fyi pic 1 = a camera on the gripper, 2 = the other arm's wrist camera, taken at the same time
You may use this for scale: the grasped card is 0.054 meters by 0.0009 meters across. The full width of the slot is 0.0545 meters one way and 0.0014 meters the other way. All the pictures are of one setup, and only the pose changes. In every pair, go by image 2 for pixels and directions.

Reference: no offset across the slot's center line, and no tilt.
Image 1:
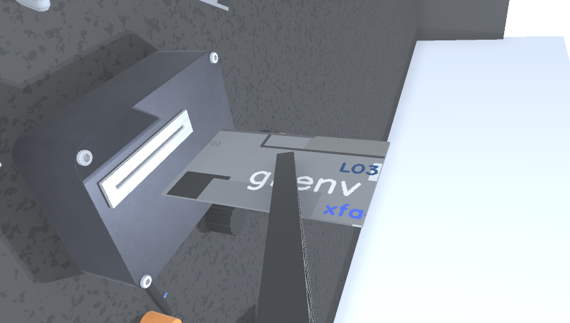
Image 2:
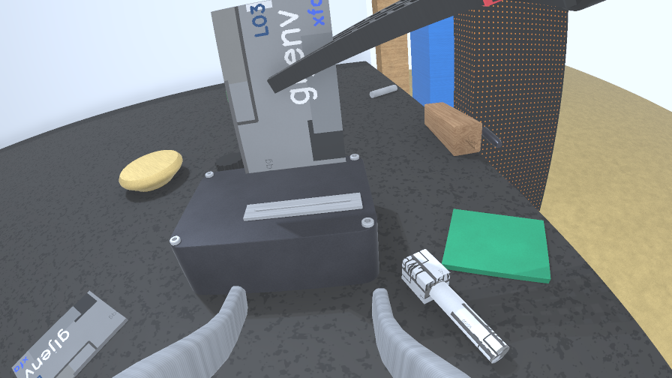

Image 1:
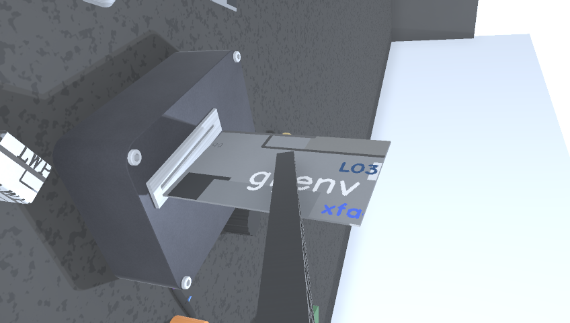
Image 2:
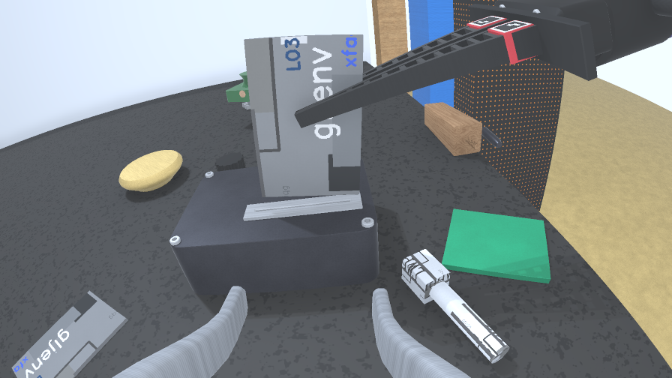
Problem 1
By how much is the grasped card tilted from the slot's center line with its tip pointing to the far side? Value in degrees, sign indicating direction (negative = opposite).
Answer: +2
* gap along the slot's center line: 6.0 mm

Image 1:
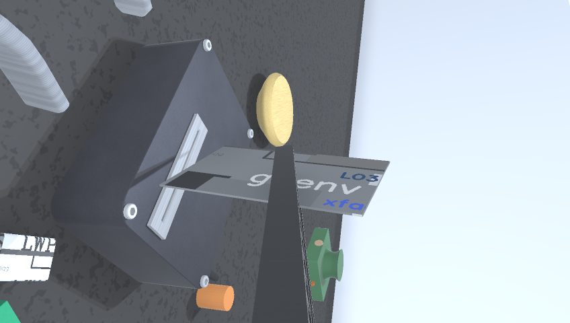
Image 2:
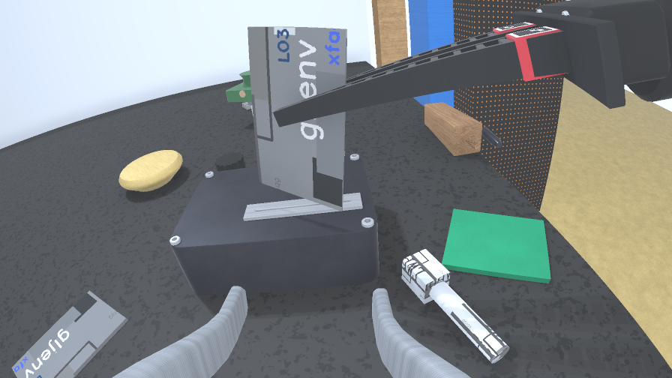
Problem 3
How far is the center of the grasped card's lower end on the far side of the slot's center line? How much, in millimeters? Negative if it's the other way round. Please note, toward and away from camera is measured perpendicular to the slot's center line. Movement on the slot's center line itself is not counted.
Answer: -7.2
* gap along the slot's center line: 11.1 mm

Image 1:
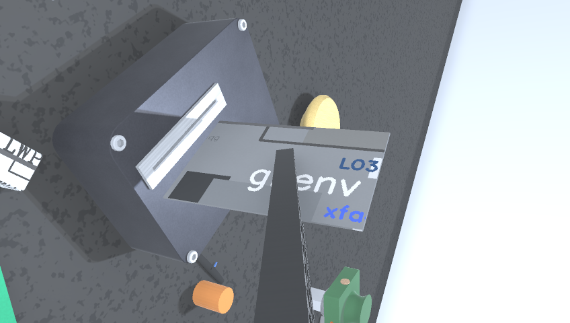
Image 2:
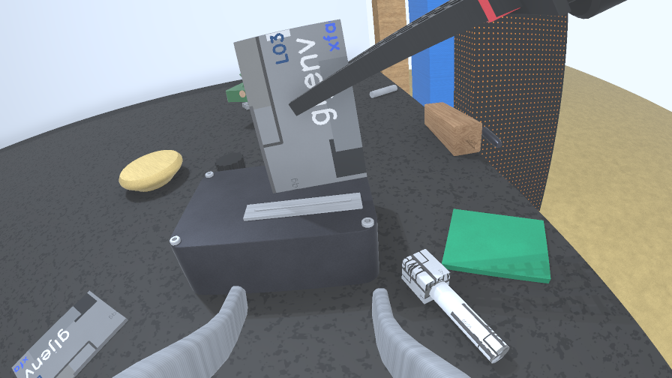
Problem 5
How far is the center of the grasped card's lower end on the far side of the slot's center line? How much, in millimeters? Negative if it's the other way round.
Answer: +4.0
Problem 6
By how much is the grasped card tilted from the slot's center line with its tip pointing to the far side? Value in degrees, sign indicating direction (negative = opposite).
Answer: -5
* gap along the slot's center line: 8.9 mm

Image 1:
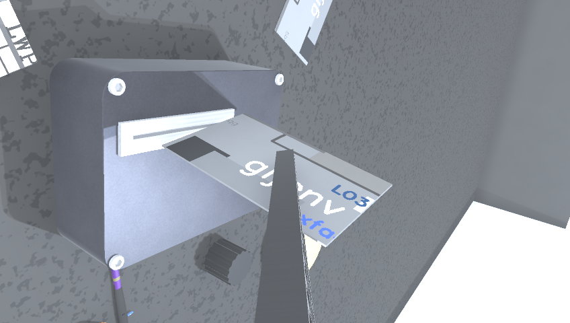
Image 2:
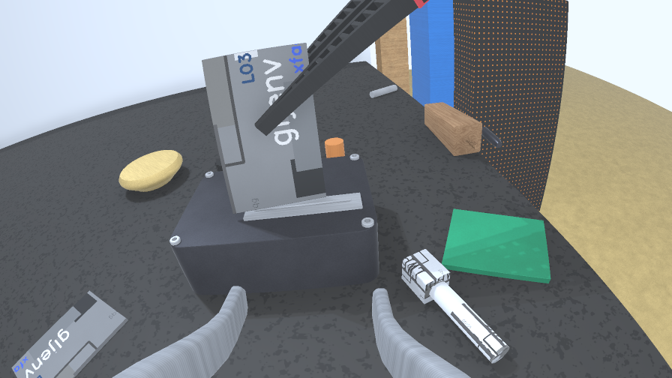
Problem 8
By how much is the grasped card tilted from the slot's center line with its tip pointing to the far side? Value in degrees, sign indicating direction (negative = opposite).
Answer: -9
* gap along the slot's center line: 1.5 mm
